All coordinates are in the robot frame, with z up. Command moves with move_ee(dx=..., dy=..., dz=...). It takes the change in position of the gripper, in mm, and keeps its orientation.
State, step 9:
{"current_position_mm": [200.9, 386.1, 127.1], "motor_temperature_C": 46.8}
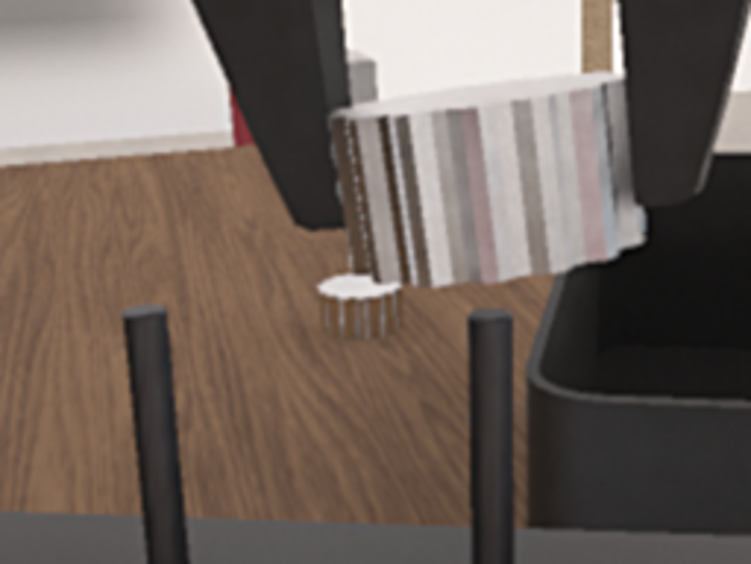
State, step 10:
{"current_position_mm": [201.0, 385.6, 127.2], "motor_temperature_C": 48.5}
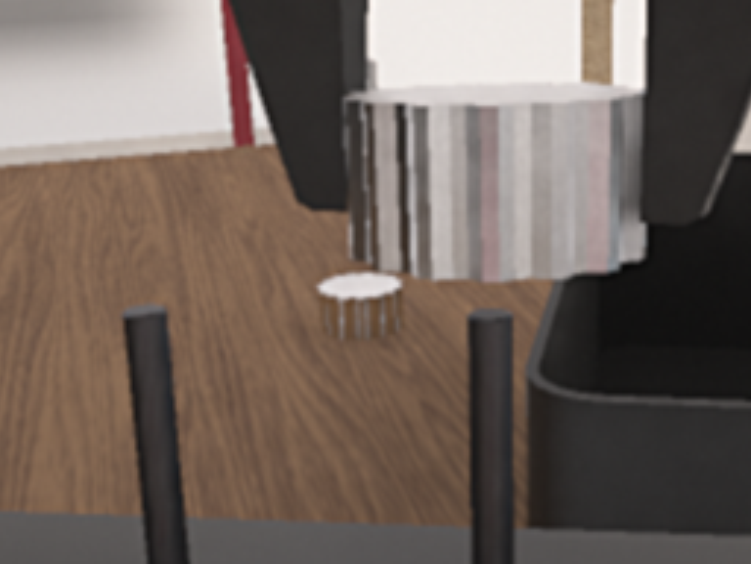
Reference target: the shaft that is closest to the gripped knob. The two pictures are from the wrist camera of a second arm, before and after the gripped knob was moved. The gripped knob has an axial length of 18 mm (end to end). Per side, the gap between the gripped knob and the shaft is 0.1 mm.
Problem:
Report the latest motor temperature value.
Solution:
48.5 C

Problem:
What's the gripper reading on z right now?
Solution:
127.2 mm
